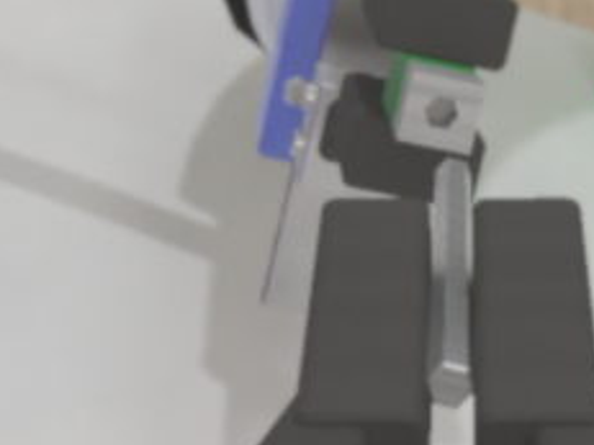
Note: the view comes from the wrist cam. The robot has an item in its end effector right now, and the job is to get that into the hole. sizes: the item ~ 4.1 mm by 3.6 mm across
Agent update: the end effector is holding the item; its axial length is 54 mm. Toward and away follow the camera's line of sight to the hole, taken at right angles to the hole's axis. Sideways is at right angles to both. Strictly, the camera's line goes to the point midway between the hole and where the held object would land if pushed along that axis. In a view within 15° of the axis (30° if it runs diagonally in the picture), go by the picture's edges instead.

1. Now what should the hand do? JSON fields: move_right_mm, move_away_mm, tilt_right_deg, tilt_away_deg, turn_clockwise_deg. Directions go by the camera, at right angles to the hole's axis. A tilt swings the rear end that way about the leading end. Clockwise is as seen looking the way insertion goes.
{"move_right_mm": 2.0, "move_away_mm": -2.4, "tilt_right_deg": 8, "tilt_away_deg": 1, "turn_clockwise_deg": -1}
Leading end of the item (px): (453, 173)
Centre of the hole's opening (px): (441, 112)
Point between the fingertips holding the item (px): (452, 273)
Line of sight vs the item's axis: 18 degrees
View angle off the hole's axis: 15 degrees
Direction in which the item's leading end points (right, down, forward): [0.01, -0.11, 0.99]
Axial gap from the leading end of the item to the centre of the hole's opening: 17 mm
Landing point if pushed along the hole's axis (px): (435, 136)
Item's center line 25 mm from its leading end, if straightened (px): (485, 243)
